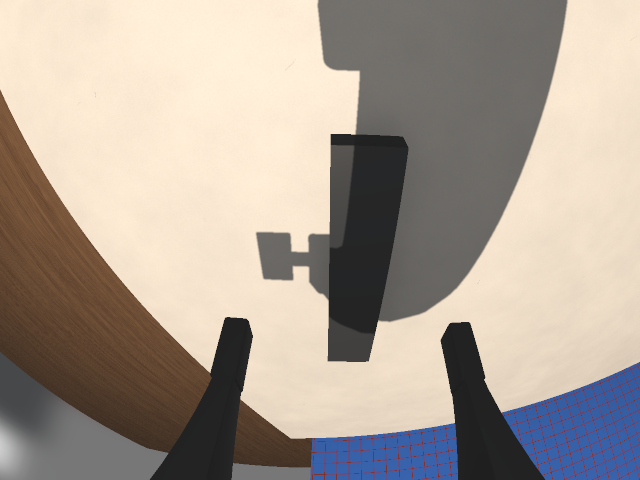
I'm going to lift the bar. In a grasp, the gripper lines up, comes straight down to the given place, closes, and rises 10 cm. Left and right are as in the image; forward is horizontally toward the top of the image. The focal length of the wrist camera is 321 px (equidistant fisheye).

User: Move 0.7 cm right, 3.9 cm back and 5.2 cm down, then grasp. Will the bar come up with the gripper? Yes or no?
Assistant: Yes
